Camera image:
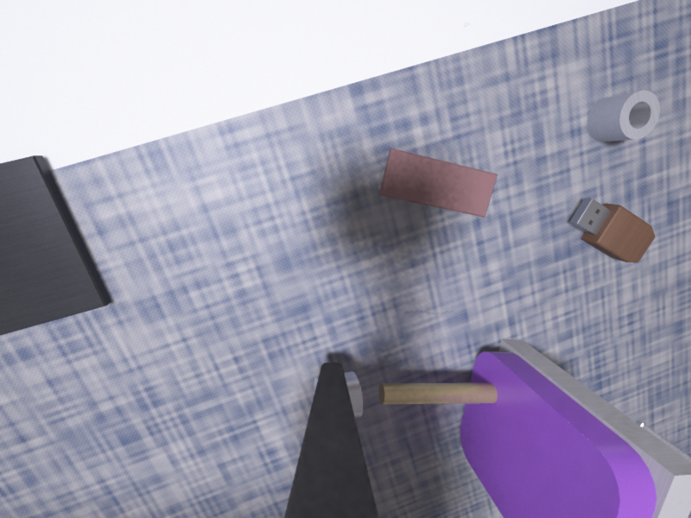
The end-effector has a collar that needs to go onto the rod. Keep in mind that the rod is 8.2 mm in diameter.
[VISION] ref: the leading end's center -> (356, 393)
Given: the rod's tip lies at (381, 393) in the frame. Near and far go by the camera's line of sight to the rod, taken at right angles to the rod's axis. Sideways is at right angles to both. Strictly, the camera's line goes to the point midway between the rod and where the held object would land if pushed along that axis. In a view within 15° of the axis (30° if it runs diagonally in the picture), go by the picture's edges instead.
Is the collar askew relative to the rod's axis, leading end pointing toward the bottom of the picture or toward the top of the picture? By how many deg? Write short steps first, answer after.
Leading end at (356, 393)
10 mm back along its center line: (332, 398)
If it were straight, that would be at (331, 393)
The difference has a component of 4.4 px toward the bottom of the picture
At about 2.71 px/mm, that's 4.4 / 2.71 = 1.6 mm
Its tail end leans asin(1.6 / 10) = 9° that way, so its leading end points toward the top of the picture
Answer: Up, 9 deg
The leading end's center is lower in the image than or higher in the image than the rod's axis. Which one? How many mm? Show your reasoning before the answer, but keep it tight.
Leading end at (356, 393), rod at (381, 393)
Gap along the axis ≈ 10.5 mm
Pushed straight on, it lands at (381, 393)
Its miss has a component of 0.2 px toward the top of the picture
Scale that way ≈ 2.63 px/mm
Offset = 0.2 / 2.63 = 0.1 mm
Answer: Higher, 0.1 mm
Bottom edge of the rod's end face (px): (382, 404)
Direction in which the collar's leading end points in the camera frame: [0.96, -0.07, 0.28]
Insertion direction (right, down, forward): [0.98, 0.07, 0.20]
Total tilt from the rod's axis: 10 deg
